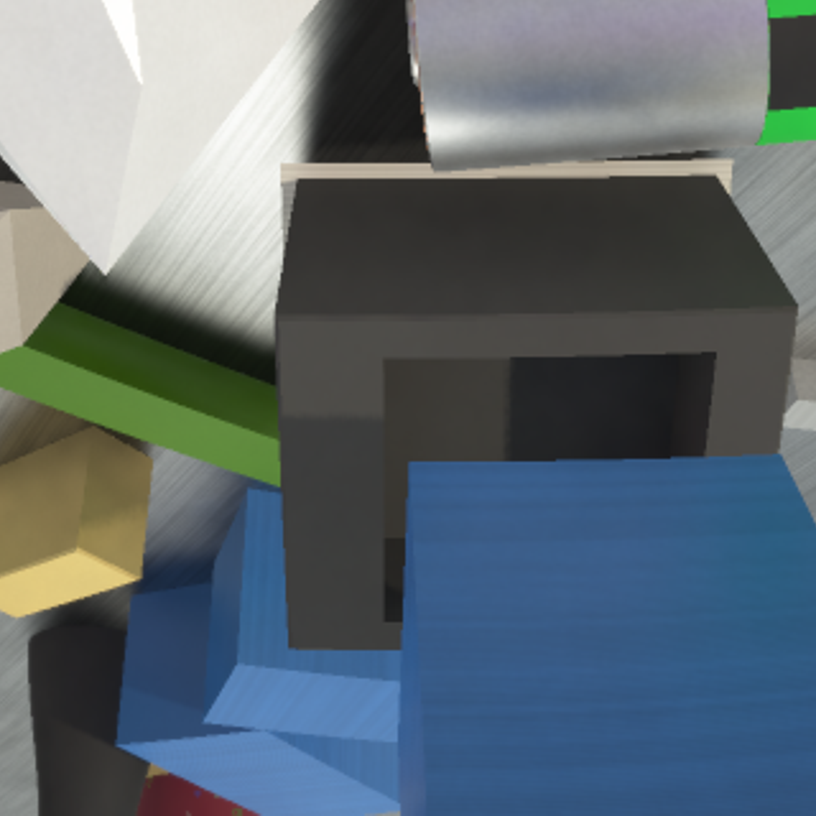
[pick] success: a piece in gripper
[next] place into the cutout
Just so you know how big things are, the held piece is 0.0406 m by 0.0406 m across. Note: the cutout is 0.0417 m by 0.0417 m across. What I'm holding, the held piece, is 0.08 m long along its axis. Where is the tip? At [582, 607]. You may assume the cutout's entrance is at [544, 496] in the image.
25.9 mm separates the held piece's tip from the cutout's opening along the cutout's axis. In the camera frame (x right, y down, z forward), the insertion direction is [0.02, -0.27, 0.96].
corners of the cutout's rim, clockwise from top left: [383, 358], [716, 351], [684, 612], [383, 621]
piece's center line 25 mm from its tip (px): [614, 758]
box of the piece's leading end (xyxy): [397, 454, 780, 736]
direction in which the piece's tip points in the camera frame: [0.00, -0.27, 0.96]
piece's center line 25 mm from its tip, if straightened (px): [611, 759]
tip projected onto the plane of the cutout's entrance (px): [557, 485]

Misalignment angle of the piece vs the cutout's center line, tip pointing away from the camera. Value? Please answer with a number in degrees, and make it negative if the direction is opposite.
0

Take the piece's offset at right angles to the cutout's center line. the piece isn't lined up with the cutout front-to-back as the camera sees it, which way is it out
forward, toward the camera

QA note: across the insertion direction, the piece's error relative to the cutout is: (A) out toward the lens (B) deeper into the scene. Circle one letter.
A

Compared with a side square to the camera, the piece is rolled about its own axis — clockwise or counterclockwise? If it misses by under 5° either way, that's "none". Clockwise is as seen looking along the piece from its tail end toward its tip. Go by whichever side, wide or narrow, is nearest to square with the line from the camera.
clockwise
